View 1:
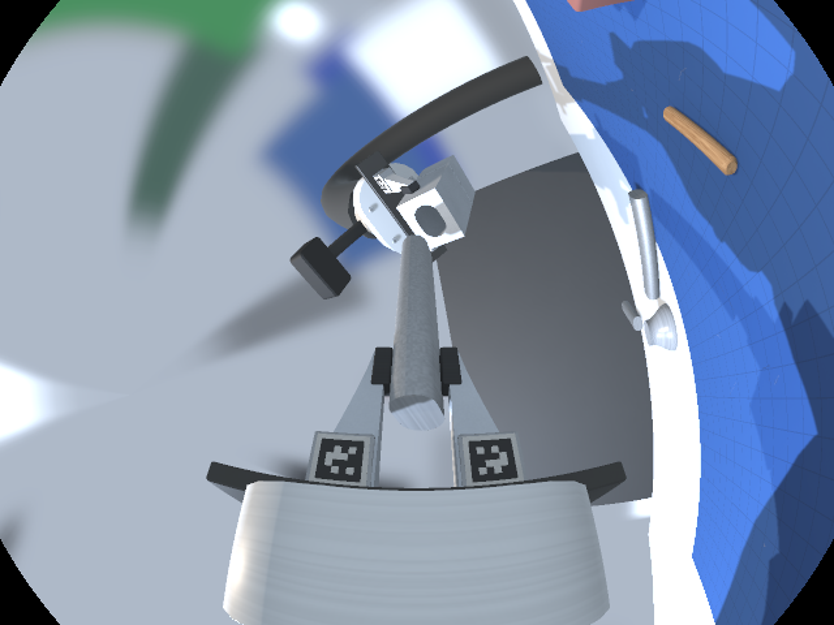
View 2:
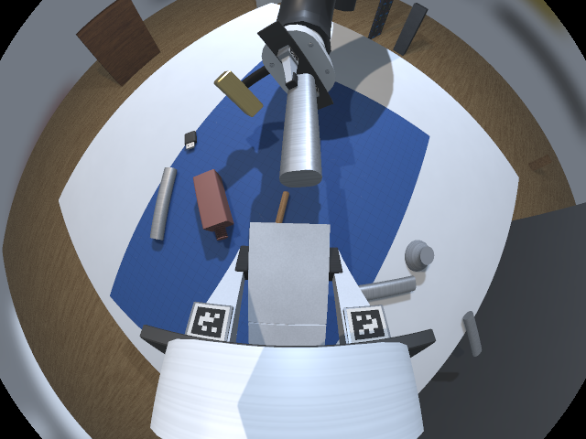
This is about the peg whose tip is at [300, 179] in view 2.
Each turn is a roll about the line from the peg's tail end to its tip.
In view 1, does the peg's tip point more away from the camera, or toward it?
Away
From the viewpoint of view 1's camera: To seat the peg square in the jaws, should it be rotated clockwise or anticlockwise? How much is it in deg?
Clockwise, 19°
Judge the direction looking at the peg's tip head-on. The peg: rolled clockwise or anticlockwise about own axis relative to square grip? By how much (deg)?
Clockwise, 19°
